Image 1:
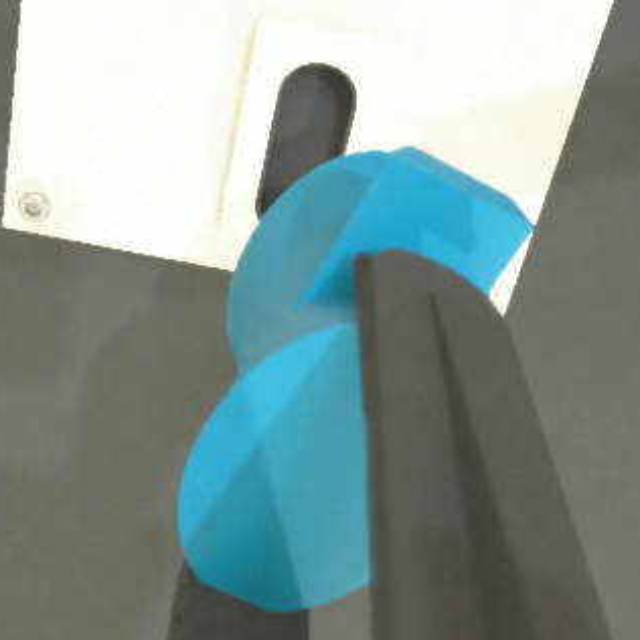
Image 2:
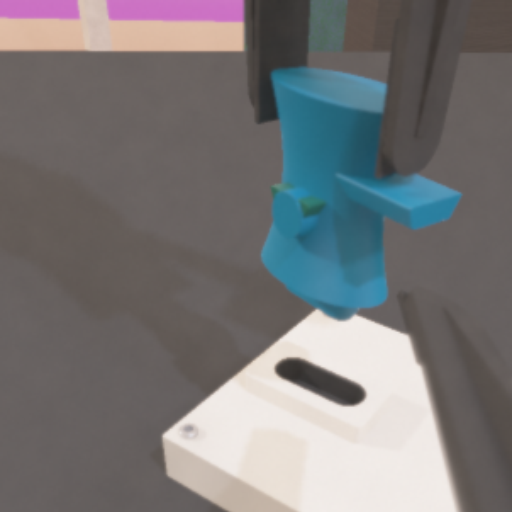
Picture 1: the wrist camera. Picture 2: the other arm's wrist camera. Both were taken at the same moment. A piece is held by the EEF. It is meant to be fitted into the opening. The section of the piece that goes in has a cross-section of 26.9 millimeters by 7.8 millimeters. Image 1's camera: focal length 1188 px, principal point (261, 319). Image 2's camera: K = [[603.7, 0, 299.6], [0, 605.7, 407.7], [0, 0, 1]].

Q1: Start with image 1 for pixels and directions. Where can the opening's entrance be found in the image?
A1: (304, 155)

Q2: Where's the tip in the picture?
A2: (336, 251)

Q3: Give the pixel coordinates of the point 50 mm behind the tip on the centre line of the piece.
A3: (318, 459)

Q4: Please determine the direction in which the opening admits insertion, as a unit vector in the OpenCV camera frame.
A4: [0.05, -0.52, 0.86]

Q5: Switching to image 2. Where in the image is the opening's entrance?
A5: (319, 380)

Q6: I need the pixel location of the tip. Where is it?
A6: (318, 300)

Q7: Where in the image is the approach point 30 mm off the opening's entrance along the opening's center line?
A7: (328, 298)

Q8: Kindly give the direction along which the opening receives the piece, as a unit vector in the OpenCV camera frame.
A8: [-0.06, 0.74, 0.66]

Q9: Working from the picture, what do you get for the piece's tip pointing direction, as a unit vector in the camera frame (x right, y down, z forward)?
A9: [-0.09, 0.76, 0.64]

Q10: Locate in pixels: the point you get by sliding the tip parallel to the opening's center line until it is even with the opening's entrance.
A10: (310, 389)

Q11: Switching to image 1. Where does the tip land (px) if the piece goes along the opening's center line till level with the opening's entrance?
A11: (336, 161)

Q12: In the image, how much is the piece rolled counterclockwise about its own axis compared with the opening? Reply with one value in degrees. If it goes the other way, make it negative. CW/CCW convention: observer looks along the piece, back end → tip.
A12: -16

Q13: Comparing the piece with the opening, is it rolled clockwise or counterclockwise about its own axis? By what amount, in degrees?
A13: clockwise, 16°

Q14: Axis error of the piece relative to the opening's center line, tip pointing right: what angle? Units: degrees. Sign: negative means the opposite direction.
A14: 2

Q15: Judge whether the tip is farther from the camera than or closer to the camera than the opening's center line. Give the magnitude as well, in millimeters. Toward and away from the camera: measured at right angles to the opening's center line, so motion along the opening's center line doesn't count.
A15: farther, 1.1 mm

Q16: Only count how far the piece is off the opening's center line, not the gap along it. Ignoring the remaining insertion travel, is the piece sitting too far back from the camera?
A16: Yes.

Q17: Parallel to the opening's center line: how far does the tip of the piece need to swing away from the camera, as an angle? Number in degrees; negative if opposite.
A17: -1

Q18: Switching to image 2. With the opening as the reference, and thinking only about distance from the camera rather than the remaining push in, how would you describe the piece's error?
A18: Closer to the camera than the target
